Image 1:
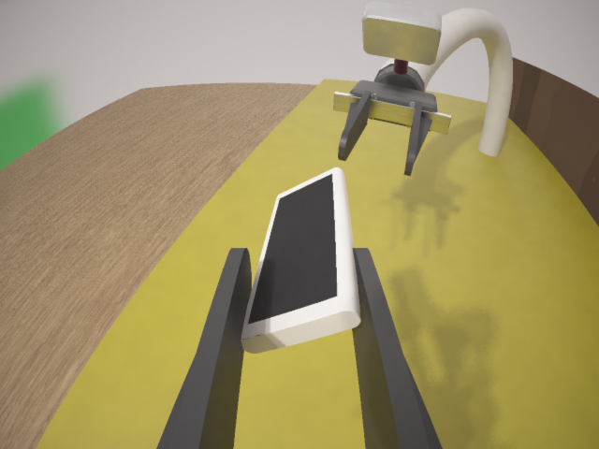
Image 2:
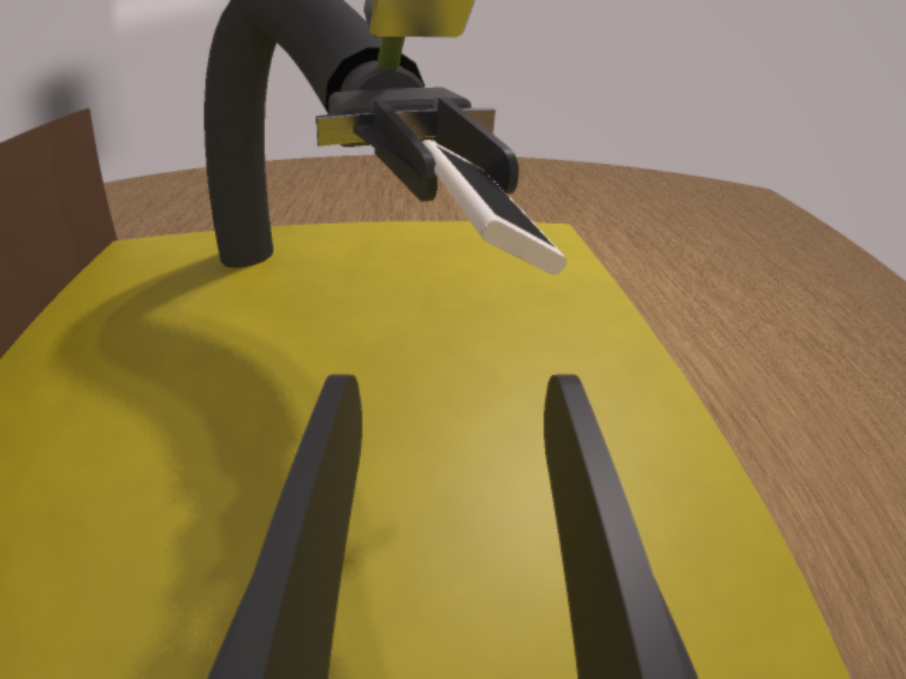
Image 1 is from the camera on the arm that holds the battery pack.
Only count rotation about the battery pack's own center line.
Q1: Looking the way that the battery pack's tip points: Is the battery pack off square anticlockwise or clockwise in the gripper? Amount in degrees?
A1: anticlockwise, 30°

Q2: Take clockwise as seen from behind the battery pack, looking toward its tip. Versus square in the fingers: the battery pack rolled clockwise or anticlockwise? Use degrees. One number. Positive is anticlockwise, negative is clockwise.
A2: 30

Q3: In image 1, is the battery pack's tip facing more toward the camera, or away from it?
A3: away

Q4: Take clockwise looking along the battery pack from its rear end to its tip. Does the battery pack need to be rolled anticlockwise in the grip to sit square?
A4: no

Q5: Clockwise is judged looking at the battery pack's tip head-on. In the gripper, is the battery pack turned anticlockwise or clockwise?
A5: clockwise
